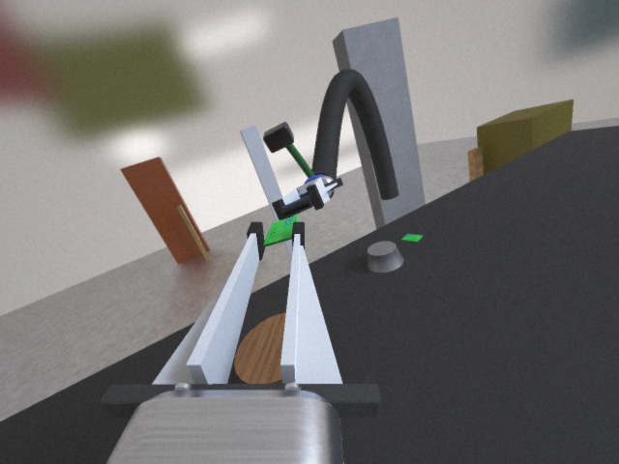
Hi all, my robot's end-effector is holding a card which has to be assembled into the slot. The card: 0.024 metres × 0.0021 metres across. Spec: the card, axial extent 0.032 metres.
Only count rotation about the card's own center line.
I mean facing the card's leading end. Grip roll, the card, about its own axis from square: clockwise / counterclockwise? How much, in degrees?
23 degrees clockwise
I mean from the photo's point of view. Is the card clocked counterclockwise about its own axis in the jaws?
Yes
